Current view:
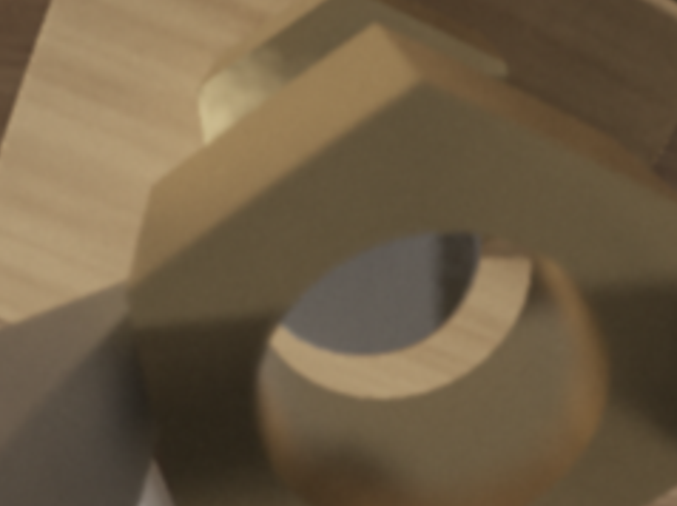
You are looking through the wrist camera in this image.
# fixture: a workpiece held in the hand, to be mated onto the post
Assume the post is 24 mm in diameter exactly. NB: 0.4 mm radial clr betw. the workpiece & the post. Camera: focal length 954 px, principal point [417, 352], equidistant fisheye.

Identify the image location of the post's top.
[364, 257]
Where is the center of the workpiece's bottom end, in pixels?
[393, 276]
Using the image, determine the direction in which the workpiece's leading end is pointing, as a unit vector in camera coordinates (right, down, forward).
[-0.17, -0.48, 0.86]
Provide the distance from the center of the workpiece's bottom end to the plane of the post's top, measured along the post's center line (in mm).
9.7 mm
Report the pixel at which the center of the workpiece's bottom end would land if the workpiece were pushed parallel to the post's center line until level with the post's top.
[388, 234]
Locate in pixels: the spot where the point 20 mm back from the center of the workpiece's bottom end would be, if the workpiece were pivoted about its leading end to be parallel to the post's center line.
[408, 399]
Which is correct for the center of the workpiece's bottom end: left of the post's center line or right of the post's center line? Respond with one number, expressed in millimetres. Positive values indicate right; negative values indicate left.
2.5
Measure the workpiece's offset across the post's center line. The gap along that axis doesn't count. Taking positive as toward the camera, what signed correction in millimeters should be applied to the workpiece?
-2.2 mm
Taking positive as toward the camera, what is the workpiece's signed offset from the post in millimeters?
+2.2 mm
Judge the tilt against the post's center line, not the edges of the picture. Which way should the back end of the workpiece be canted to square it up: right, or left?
It should be canted left.
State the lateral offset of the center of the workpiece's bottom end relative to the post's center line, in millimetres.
3.3 mm
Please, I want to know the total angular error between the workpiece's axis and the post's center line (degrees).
6 deg
